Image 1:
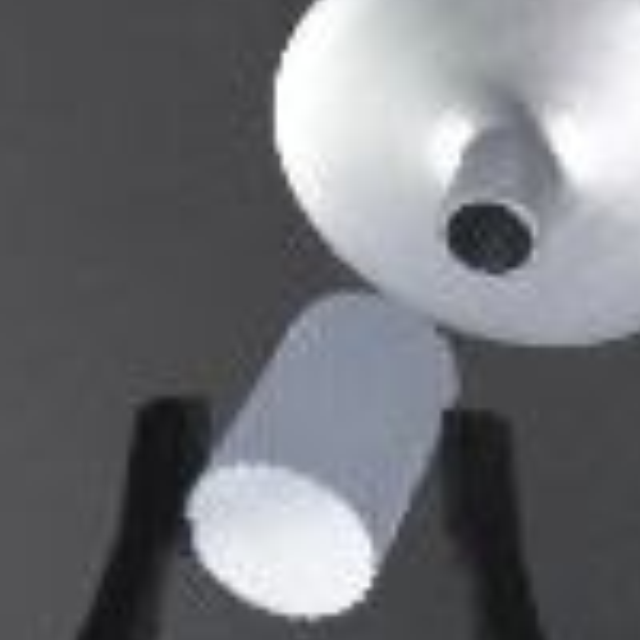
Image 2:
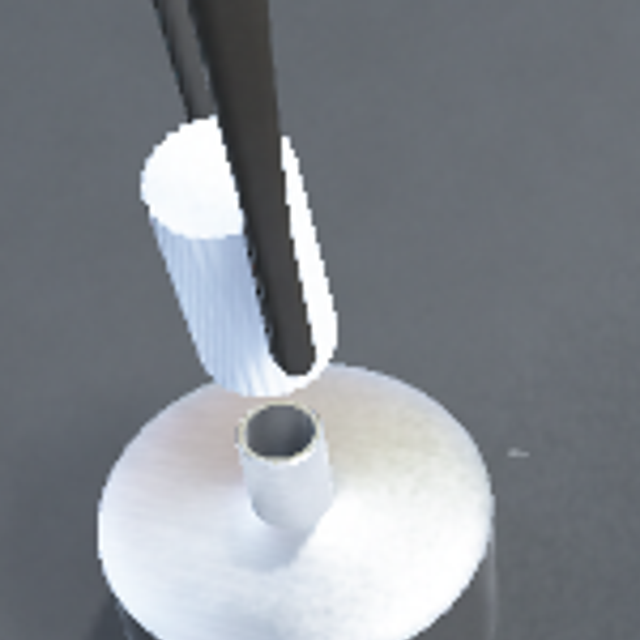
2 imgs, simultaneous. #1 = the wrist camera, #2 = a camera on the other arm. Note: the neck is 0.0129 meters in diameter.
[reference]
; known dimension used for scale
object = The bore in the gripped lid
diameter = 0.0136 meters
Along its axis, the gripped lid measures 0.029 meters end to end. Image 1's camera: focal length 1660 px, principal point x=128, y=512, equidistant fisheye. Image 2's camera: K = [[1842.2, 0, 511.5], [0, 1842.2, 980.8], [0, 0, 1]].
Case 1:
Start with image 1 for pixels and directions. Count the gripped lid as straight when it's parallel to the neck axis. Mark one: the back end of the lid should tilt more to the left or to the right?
right

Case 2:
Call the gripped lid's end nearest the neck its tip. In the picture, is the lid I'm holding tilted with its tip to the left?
No

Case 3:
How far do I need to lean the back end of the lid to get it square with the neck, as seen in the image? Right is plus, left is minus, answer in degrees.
5°

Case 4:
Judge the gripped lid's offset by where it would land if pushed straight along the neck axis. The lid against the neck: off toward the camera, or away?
away

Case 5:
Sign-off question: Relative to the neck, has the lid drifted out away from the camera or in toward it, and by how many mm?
Out away from the camera, 1.2 mm

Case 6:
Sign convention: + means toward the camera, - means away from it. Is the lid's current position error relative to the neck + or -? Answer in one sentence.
The error is -.

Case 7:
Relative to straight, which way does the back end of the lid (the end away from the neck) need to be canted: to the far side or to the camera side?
Far side

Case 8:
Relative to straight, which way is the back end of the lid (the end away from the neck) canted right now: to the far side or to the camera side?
Camera side

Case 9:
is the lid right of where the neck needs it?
no

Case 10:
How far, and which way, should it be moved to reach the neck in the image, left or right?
7.6 mm right
